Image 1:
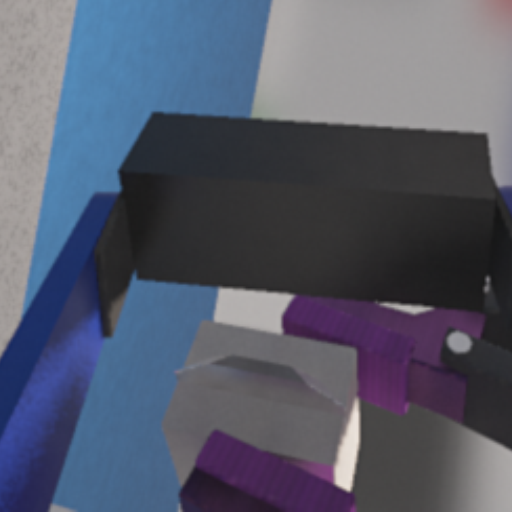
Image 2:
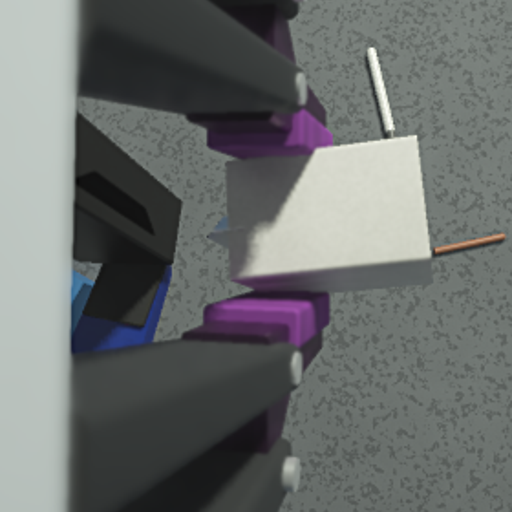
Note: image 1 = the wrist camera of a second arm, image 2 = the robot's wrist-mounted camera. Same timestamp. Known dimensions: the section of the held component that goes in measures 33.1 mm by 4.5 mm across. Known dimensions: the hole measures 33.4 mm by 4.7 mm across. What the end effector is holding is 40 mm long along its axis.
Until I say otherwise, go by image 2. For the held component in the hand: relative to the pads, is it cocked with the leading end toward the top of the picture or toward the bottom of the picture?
down
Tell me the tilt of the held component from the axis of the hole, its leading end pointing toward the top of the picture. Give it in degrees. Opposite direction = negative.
-7
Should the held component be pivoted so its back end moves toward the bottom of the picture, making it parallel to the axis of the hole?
yes
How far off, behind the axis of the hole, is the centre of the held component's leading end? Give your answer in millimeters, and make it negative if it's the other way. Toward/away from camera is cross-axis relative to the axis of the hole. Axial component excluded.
+6
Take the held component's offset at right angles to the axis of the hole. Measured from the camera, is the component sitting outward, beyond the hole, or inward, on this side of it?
Outward
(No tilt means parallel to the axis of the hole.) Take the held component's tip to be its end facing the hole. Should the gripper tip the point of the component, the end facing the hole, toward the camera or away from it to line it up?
Away from it
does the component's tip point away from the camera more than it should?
no
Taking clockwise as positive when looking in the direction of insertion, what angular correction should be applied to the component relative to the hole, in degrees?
5°
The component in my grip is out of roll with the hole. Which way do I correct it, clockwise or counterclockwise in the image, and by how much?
Clockwise, by 5°.
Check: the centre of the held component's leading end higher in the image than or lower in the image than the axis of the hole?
lower
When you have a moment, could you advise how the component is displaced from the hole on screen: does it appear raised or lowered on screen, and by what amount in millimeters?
Lowered, 7 mm
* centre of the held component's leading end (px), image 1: (259, 366)
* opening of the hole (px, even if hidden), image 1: (302, 270)
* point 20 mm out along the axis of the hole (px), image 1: (305, 348)
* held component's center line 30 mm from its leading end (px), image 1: (272, 447)
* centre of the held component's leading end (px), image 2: (222, 240)
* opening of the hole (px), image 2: (120, 201)
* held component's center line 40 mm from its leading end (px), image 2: (423, 217)
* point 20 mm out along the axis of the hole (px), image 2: (215, 202)
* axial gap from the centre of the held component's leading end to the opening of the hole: 19 mm
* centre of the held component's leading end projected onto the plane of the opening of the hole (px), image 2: (134, 238)
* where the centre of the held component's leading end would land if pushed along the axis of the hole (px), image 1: (253, 290)
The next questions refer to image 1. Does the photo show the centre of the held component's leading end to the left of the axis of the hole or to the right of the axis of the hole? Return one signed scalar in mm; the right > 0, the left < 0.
-9
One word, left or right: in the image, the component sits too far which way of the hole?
left
